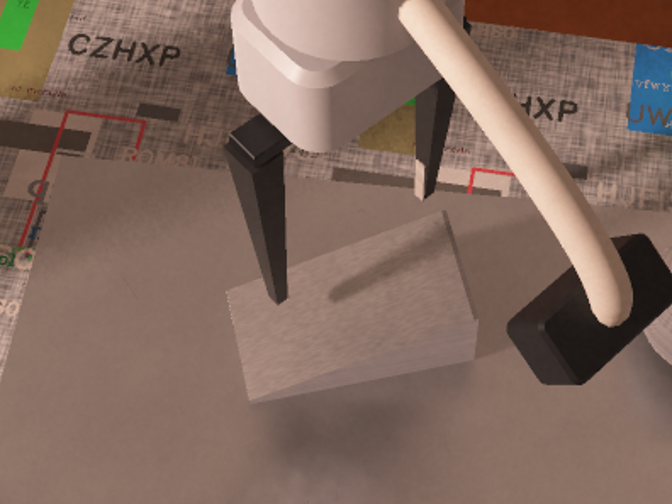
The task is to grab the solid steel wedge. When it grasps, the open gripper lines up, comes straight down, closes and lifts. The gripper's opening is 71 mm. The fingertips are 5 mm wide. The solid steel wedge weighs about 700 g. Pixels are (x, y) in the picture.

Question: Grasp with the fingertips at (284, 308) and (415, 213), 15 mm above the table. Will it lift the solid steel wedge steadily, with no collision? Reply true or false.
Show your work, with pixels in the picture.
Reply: Way in: clear.
The fingers overlap it by 9 mm from their tips.
They meet a corner or a slope.
That's too steep for friction to hold.
Answer: false
